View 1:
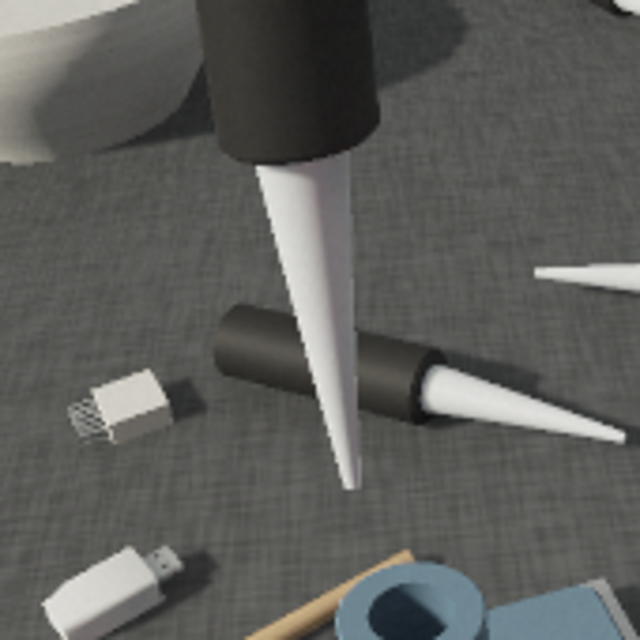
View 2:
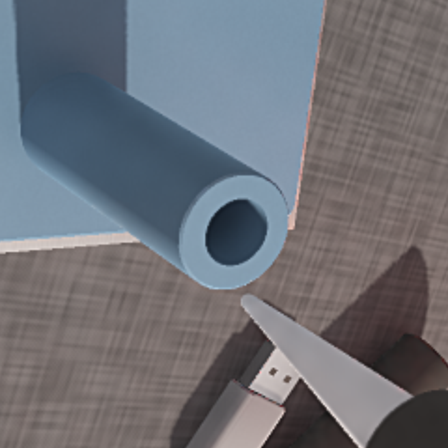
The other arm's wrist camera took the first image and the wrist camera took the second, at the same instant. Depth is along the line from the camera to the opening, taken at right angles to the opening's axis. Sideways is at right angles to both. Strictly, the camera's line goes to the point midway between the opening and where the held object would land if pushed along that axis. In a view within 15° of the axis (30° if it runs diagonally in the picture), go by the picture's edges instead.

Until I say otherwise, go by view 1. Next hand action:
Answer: Tilt the grasped pipette's rear end 7° to the near side, pivoting on its leading end. Shift the grasped pipette 5 mm right and 8 mm to the near side. Then push it straight in.
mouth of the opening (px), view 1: [410, 613]
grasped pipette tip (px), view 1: [353, 485]
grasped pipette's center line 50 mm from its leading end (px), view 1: [296, 111]
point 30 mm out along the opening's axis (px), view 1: [388, 435]
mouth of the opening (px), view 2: [236, 232]
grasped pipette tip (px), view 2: [247, 300]
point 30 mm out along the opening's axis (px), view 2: [350, 307]
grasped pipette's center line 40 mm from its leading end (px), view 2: [389, 424]
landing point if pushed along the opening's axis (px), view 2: [186, 258]
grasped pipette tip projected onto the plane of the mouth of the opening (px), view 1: [367, 578]
